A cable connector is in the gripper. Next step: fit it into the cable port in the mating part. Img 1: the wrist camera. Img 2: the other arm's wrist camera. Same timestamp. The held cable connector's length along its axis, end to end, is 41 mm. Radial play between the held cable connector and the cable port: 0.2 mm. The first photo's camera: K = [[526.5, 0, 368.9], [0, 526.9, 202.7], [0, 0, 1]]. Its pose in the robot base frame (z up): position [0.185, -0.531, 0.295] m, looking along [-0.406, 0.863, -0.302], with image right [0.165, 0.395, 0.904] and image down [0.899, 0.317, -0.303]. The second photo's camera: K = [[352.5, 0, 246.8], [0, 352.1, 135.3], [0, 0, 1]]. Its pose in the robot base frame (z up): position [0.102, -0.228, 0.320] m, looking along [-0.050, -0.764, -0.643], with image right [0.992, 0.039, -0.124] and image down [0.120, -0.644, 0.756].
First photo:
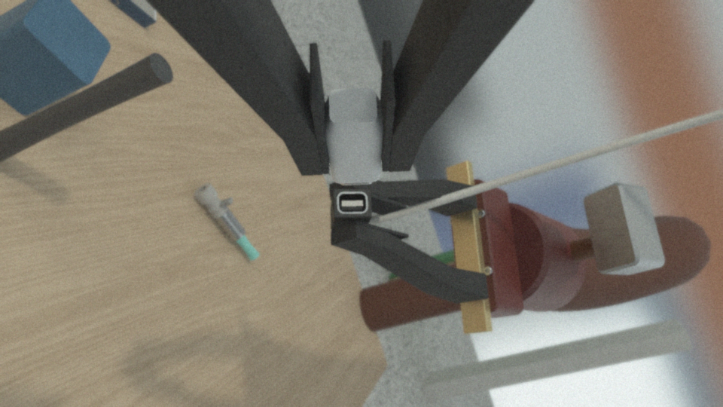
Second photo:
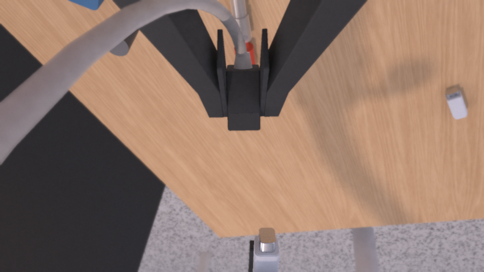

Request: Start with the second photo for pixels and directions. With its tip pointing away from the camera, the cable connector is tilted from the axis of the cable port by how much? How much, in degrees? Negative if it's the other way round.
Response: -6
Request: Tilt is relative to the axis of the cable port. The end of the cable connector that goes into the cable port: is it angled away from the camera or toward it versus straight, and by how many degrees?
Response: Toward the camera, 6°
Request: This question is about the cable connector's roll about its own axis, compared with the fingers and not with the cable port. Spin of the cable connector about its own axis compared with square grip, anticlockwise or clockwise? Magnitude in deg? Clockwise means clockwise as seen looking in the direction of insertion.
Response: 0°
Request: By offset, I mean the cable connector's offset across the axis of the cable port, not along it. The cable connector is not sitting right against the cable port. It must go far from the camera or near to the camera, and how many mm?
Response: Near to the camera, by 5 mm.
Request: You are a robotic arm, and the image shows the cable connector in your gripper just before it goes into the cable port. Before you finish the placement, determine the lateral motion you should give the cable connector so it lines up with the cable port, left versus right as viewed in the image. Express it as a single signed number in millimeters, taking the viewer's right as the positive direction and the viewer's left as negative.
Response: -10 mm
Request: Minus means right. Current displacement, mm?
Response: -10 mm
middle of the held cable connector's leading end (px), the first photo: (355, 173)
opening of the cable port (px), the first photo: (352, 202)
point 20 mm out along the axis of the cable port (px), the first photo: (357, 186)
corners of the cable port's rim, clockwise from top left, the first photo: (338, 193), (365, 193), (366, 211), (339, 212)
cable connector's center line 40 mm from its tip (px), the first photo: (353, 106)
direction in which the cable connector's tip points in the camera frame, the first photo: [-0.01, 0.35, 0.93]
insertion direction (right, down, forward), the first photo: [-0.12, 0.32, 0.94]
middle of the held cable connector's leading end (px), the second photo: (267, 235)
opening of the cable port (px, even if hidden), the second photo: (244, 124)
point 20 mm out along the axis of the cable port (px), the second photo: (244, 167)
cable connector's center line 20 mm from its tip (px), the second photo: (265, 264)
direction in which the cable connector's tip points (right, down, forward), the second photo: [0.02, -0.90, -0.44]
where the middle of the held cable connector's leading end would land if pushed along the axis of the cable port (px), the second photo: (268, 120)
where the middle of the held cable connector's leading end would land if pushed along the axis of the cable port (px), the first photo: (342, 226)
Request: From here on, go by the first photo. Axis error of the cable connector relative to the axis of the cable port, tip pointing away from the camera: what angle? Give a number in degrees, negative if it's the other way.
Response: 0
